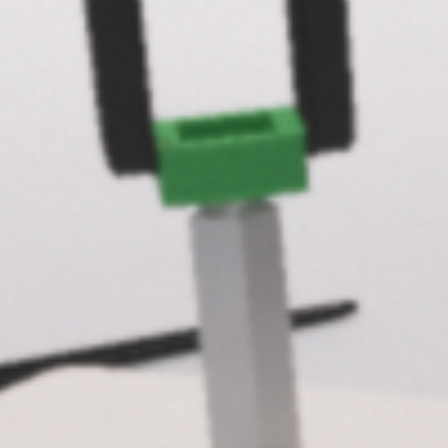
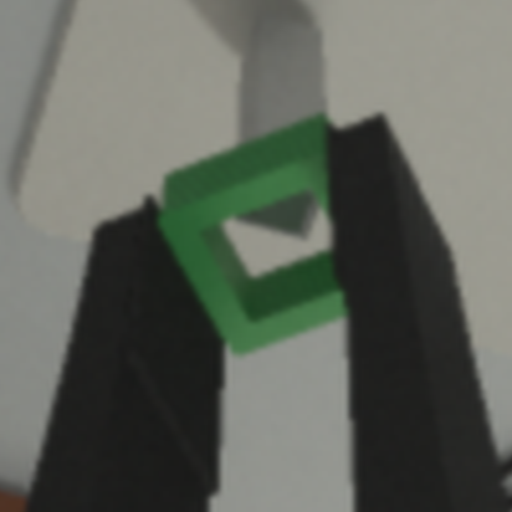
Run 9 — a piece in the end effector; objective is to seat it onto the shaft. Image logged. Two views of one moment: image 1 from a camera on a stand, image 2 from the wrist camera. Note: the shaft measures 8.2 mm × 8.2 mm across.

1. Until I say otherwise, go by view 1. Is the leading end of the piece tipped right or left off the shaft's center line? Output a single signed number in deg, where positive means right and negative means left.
0

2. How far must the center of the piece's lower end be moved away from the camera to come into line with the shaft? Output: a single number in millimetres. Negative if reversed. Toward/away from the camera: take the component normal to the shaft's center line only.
0.8
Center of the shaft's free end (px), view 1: (233, 200)
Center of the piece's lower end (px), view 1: (231, 185)
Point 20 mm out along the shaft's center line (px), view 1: (218, 50)
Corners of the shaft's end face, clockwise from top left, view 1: (202, 204), (229, 194), (263, 196), (237, 207)
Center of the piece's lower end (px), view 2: (280, 212)
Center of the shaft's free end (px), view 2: (282, 207)
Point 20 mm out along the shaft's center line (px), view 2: (283, 327)
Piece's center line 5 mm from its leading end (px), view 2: (280, 240)
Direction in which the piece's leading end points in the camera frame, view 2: [0.00, -0.37, 0.93]
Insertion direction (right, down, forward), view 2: [0.00, -0.37, 0.93]
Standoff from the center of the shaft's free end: 2.2 mm
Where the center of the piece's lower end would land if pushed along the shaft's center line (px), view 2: (279, 200)
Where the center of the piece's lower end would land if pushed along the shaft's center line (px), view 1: (232, 202)
